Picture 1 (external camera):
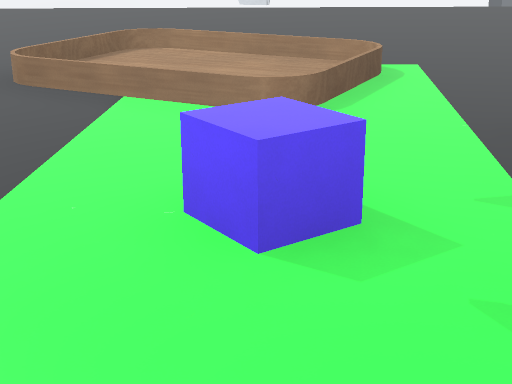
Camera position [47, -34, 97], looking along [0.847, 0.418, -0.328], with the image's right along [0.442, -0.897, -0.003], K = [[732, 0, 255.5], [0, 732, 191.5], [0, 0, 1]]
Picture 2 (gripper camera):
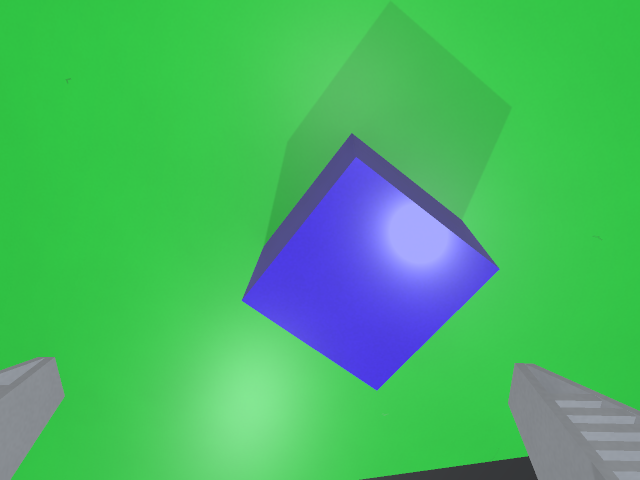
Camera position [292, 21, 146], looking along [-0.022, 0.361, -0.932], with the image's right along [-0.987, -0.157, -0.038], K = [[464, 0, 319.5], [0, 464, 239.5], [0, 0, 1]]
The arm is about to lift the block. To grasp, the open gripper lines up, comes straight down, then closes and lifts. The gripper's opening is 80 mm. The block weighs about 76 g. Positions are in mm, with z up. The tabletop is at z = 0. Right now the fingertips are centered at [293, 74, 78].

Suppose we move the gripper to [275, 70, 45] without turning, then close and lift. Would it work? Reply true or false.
false
